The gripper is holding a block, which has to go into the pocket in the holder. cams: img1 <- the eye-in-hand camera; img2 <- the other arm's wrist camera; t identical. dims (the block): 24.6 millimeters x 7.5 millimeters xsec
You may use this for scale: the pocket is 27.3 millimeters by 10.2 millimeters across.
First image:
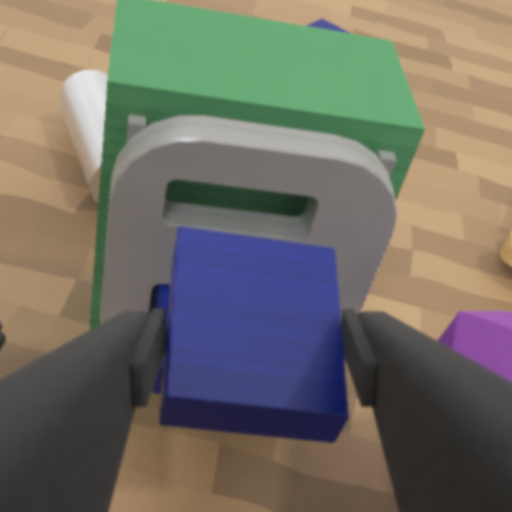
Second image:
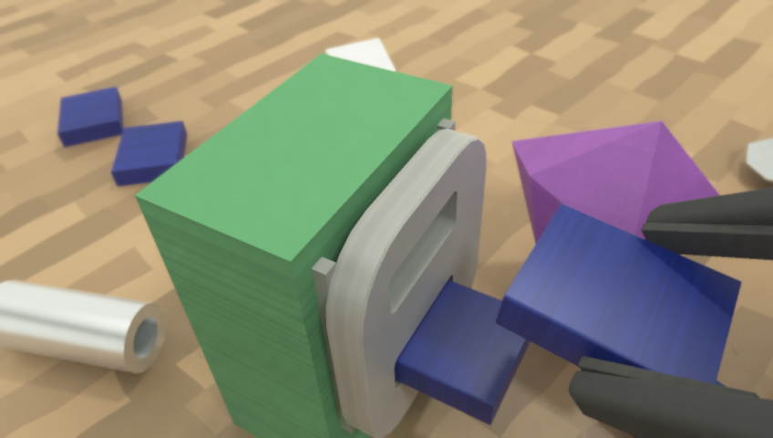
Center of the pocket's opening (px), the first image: (240, 211)
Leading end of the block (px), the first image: (253, 253)
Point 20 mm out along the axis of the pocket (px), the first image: (246, 288)
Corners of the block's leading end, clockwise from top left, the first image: (177, 225), (336, 248), (323, 279), (172, 259)
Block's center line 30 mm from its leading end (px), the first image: (253, 419)
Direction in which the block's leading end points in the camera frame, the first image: [0.00, -0.80, 0.60]
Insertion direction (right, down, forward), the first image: [-0.06, -0.74, 0.67]
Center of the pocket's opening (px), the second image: (425, 249)
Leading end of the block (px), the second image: (529, 260)
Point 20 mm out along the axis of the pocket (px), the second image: (527, 287)
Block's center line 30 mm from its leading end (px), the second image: (714, 348)
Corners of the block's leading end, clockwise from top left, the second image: (561, 201), (550, 231), (494, 324), (503, 296)
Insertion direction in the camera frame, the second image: [-0.87, -0.31, 0.39]
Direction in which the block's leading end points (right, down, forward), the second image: [-0.84, -0.42, 0.34]
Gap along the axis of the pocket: 19.5 mm
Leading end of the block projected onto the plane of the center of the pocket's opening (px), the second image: (425, 223)
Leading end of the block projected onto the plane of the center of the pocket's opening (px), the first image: (246, 179)
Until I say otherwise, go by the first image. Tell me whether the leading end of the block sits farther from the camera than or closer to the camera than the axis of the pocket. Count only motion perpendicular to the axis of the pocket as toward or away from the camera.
Closer
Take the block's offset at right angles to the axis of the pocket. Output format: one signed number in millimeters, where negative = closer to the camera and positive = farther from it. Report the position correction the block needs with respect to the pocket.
6.8
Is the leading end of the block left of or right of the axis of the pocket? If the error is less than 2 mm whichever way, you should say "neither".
neither
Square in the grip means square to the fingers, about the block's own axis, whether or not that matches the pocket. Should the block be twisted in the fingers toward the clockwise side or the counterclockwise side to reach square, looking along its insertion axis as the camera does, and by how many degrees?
the counterclockwise side, 11 degrees
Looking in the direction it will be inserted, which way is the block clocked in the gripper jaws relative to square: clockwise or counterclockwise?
Clockwise
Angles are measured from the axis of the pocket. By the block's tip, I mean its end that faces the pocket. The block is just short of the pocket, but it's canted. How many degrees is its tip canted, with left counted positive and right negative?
-4°
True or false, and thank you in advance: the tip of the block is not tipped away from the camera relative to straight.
True
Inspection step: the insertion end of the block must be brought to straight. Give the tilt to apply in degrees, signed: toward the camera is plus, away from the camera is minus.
-6°
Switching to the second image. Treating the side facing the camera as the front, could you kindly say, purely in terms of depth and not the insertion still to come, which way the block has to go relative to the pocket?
Toward the back
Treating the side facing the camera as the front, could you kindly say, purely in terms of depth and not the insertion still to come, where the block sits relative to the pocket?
In front of it
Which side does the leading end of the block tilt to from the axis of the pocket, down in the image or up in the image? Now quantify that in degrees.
Up, 6°
